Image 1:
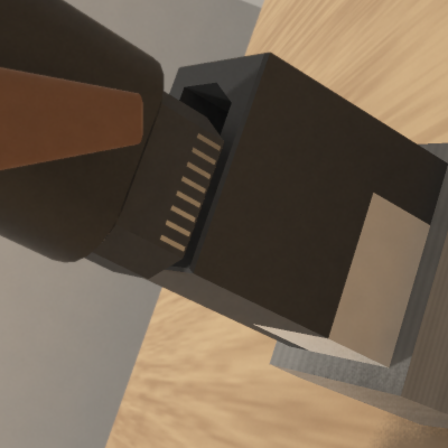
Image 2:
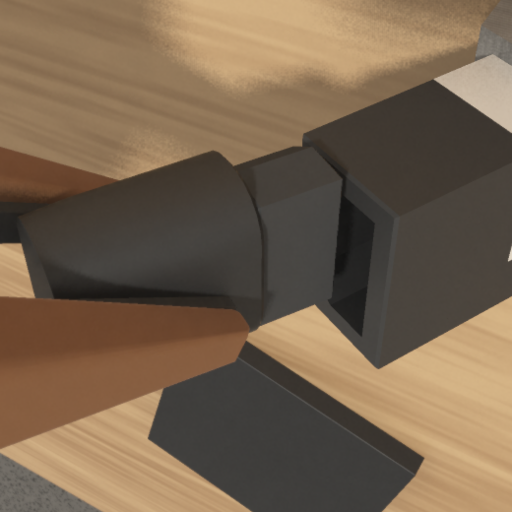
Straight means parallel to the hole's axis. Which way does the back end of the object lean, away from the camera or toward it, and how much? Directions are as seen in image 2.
Away from the camera, 3 degrees.
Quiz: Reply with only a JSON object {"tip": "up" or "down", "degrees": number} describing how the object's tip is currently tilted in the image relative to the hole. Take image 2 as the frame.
{"tip": "down", "degrees": 5}
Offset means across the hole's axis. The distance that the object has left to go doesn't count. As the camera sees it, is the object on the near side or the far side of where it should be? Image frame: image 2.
the near side
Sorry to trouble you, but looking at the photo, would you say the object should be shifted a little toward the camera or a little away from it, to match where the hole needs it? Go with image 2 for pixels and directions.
away
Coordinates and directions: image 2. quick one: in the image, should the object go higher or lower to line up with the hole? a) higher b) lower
b
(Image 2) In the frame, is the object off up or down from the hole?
up
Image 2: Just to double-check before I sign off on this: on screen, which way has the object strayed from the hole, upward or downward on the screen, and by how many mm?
Upward, 6.1 mm
